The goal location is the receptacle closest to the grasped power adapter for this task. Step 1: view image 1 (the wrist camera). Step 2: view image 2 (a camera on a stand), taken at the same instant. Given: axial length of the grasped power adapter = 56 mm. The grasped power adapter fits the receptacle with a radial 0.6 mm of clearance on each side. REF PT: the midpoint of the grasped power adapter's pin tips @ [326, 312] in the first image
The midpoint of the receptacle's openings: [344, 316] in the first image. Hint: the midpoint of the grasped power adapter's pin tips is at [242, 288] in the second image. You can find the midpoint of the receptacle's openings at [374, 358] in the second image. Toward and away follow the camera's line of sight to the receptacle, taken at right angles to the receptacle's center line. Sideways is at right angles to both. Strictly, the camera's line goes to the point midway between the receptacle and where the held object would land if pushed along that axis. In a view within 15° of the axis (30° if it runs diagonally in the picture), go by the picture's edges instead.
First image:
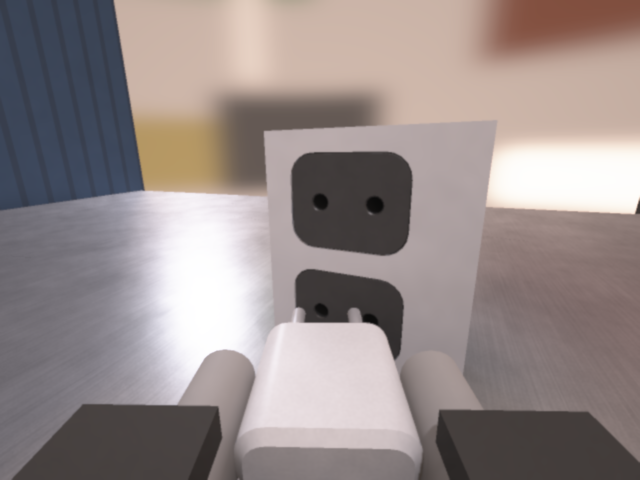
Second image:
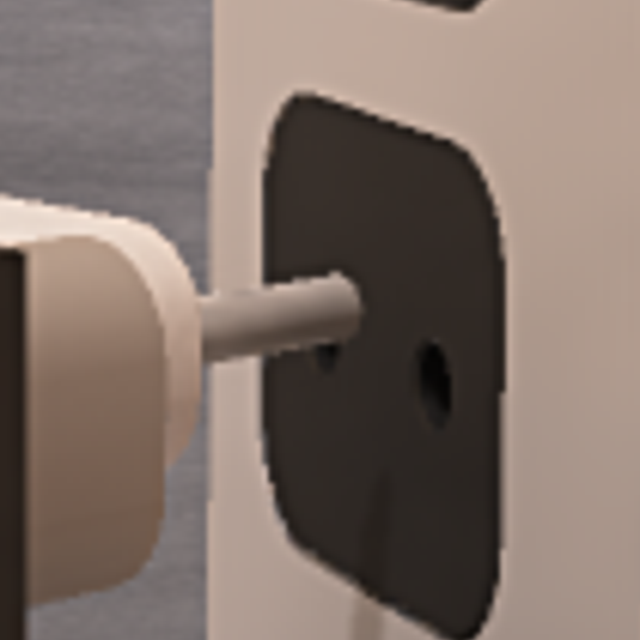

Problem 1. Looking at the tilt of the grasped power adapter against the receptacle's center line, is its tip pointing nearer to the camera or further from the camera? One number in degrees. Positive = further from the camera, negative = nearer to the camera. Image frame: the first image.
12.7
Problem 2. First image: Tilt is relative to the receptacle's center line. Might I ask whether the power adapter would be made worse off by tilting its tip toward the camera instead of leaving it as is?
No
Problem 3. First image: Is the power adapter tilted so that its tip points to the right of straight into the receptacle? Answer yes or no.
no
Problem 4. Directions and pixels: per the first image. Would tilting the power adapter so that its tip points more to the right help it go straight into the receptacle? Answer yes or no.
yes
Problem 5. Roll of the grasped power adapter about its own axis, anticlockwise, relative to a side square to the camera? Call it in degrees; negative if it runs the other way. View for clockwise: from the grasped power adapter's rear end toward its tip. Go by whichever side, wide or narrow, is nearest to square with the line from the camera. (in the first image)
0.0
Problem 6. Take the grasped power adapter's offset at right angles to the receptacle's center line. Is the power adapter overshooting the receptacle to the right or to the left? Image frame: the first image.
left
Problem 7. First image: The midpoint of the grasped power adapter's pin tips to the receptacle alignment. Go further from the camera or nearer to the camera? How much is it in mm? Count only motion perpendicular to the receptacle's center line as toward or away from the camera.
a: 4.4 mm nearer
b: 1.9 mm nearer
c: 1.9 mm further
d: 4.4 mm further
c
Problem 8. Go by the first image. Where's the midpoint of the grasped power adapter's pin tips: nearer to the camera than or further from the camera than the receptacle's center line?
nearer
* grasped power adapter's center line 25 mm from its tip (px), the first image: [326, 359]
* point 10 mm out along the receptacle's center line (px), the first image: [334, 329]
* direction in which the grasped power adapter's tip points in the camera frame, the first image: [0.04, -0.27, 0.96]
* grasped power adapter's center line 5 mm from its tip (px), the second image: [188, 296]
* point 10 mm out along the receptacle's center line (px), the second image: [235, 367]
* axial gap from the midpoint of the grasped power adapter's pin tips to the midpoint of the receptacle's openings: 8.0 mm
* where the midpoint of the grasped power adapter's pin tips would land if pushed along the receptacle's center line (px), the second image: [352, 281]
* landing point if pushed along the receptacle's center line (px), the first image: [334, 302]
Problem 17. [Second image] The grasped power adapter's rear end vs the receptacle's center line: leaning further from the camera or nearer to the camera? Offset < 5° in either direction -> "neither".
nearer
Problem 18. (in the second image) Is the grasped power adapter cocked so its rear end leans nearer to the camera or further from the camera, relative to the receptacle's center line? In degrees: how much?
22.5° nearer
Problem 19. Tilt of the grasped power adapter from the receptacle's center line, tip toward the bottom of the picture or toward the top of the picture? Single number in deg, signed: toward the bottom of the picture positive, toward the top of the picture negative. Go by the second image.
-4.5
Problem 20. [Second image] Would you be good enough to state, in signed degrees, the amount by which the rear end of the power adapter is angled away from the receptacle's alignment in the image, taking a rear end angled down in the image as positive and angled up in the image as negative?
+4.5°
